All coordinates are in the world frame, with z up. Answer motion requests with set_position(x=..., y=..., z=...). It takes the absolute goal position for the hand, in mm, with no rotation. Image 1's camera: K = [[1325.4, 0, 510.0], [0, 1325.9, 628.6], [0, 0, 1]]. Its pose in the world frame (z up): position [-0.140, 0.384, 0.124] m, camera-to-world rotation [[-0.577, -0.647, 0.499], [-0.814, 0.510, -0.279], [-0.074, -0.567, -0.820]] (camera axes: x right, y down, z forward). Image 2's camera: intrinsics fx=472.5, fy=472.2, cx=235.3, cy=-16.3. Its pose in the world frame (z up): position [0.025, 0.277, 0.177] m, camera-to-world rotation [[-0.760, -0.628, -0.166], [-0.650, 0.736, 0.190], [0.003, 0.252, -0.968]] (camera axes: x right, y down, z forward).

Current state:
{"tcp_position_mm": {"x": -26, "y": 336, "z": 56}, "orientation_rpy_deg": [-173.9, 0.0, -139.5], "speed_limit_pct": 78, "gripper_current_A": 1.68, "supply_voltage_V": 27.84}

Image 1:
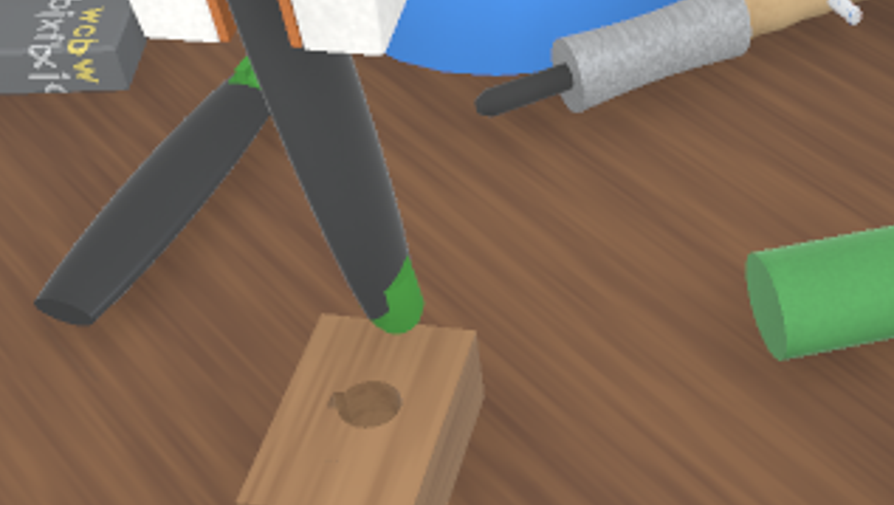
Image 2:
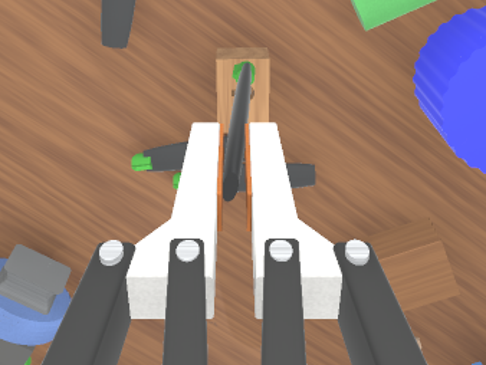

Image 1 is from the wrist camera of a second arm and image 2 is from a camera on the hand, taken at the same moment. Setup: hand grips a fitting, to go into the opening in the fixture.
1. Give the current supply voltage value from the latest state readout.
27.84 V
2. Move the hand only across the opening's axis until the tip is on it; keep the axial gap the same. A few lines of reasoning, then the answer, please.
Now at {"x": -26, "y": 336, "z": 56}
Move by {"x": -7, "y": 10, "z": 0}
x: -26 - 7 = -33
y: 336 + 10 = 346
z: 56 + 0 = 56
Answer: set_position(x=-33, y=346, z=56)
